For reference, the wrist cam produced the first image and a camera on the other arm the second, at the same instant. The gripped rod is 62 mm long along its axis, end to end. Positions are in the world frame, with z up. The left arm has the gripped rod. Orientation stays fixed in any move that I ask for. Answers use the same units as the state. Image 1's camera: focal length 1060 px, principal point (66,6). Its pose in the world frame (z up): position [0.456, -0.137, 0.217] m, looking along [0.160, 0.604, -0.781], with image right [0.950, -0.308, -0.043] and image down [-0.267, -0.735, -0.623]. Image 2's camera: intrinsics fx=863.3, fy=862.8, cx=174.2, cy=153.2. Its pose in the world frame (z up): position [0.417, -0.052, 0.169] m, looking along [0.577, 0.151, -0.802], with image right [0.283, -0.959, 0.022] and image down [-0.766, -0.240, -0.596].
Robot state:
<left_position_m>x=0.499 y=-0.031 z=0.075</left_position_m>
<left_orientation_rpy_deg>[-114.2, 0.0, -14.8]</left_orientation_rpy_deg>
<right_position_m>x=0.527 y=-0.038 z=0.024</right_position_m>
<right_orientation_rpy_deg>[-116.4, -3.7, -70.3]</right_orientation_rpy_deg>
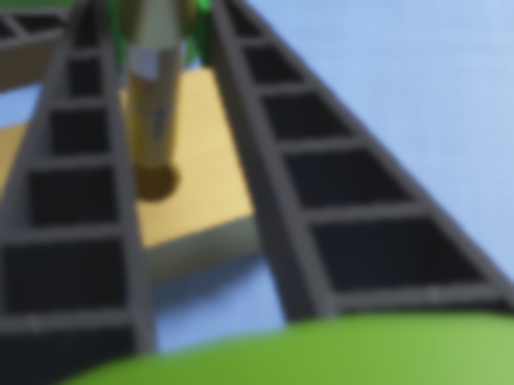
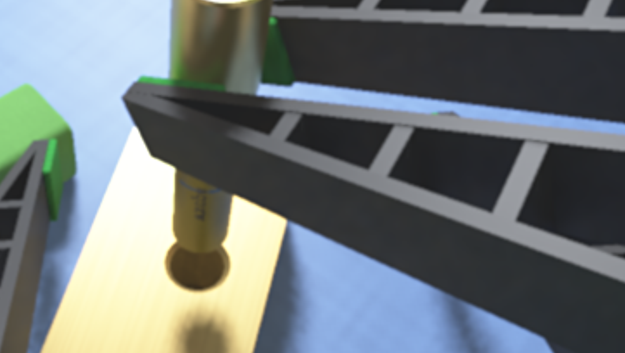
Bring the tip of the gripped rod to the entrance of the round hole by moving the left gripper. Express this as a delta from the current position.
x=0.000 y=0.000 z=-0.012
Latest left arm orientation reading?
[-114.2, 0.0, -14.8]
